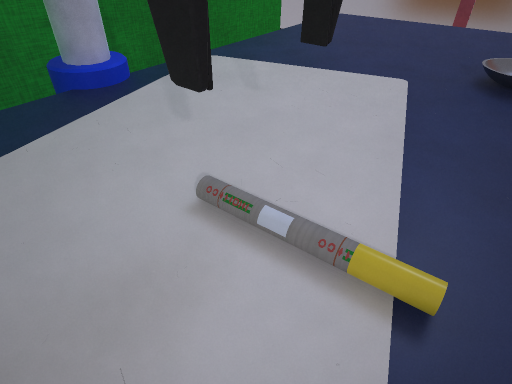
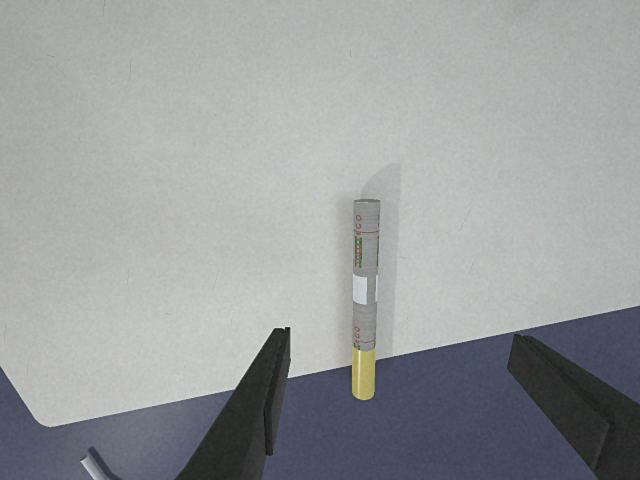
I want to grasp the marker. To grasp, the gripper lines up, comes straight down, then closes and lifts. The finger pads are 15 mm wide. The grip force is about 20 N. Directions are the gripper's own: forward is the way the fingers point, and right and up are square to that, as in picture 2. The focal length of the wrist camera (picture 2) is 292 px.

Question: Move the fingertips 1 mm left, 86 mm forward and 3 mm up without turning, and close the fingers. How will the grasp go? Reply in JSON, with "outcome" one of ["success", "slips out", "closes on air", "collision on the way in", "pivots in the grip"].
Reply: {"outcome": "success"}

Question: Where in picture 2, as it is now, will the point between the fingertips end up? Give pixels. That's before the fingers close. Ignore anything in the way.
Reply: (368, 260)

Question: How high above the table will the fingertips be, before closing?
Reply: 6 mm

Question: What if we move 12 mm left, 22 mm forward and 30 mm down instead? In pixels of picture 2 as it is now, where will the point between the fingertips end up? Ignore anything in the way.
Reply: (356, 371)

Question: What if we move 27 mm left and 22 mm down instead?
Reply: (324, 392)
